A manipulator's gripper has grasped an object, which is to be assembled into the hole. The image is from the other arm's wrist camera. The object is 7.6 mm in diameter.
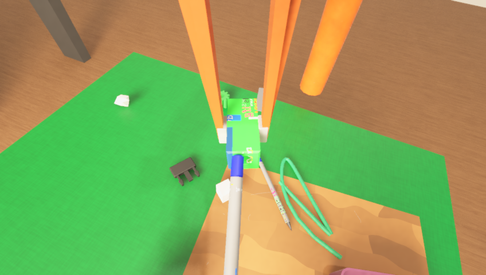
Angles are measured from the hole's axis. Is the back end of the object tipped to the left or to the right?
left

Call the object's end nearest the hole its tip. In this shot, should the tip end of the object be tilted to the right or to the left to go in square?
It should be tilted to the left.

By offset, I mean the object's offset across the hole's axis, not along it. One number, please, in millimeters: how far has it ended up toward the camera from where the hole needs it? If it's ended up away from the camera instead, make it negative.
+7.5 mm

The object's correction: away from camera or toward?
Away from the camera.

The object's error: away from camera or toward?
Toward the camera.

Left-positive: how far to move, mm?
-3.8 mm

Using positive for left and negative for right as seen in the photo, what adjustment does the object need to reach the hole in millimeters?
-3.8 mm

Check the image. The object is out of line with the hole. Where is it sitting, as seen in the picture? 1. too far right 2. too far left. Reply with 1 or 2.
2

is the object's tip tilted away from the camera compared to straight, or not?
no

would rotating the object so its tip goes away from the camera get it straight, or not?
yes
